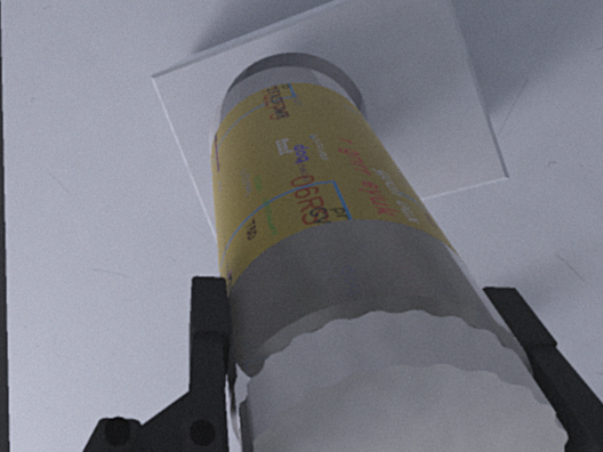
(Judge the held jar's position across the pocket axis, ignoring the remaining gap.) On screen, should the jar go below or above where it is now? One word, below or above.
above
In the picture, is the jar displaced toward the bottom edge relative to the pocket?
Yes
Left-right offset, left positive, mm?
2.8 mm
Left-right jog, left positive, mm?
-2.8 mm
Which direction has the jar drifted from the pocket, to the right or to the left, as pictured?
It has drifted to the left.
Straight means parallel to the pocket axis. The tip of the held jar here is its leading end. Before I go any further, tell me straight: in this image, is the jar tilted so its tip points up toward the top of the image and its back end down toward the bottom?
Yes
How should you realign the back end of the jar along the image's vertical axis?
Tilt it up
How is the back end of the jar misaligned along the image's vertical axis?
Tilted down
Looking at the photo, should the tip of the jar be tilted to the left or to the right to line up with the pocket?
To the right.
